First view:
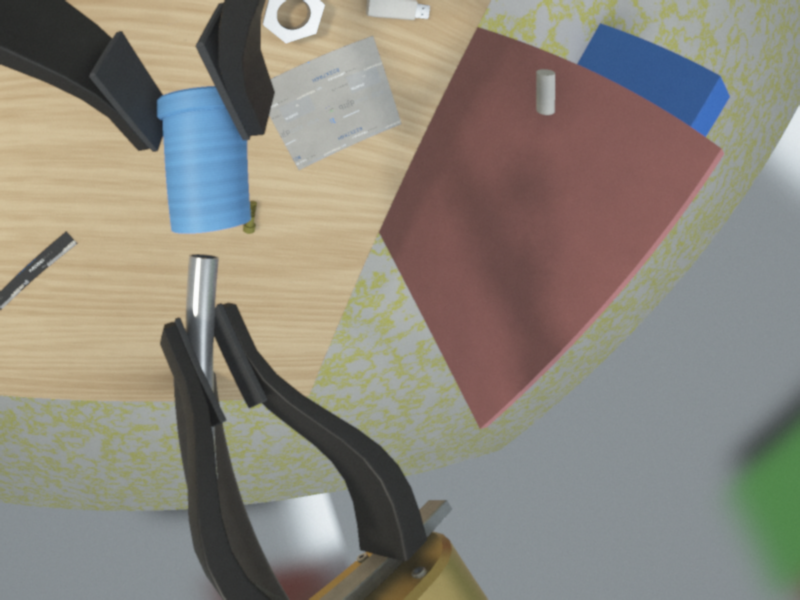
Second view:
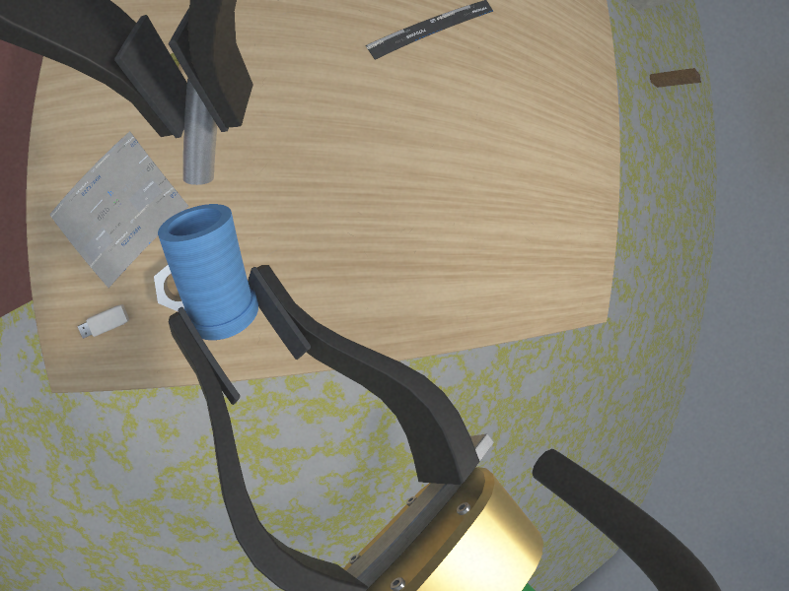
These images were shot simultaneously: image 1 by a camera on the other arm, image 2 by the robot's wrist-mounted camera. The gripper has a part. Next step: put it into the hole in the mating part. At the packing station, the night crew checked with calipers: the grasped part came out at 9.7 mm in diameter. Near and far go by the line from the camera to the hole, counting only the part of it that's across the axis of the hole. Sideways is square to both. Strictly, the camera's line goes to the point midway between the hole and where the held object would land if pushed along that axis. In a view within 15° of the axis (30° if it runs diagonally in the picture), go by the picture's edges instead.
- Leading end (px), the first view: [204, 256]
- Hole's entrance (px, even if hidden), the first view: [210, 223]
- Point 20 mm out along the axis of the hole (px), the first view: [219, 288]
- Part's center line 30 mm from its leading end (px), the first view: [199, 348]
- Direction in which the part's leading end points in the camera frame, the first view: [0.18, -0.97, -0.19]
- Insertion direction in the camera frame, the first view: [0.03, -0.92, -0.40]
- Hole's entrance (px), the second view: [194, 221]
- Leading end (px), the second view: [198, 177]
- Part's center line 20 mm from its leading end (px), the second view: [201, 113]
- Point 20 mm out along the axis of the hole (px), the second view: [179, 158]
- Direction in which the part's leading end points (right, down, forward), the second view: [-0.27, 0.74, 0.61]
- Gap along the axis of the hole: 11.0 mm
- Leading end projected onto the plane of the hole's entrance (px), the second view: [205, 210]
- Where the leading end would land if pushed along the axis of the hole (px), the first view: [199, 221]
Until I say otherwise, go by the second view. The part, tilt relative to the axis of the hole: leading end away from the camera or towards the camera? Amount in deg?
Away, 9°
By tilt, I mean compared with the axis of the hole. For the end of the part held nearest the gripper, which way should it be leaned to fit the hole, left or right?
left
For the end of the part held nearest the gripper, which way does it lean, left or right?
right
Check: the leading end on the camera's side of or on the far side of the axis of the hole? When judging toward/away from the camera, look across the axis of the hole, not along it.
Far side
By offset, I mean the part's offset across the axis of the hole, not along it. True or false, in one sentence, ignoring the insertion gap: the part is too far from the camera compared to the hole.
True, it is too far from the camera.
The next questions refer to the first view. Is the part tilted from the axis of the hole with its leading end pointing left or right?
Right
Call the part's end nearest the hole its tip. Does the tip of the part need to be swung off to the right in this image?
No.
